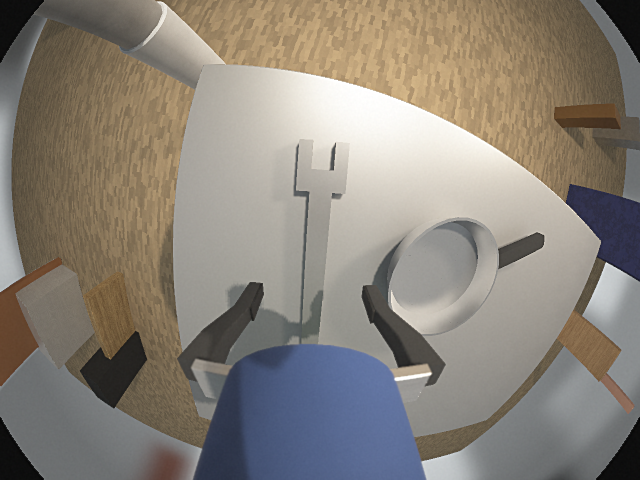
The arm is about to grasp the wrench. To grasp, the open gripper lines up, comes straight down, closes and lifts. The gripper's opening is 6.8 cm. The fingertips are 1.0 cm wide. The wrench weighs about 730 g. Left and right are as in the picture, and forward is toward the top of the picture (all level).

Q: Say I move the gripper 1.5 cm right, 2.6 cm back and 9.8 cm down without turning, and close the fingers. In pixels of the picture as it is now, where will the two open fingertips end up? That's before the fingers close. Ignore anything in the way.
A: [296, 265] and [357, 266]

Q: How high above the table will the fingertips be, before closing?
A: 1.0 cm

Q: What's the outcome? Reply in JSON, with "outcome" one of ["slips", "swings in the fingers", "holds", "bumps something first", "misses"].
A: {"outcome": "holds"}
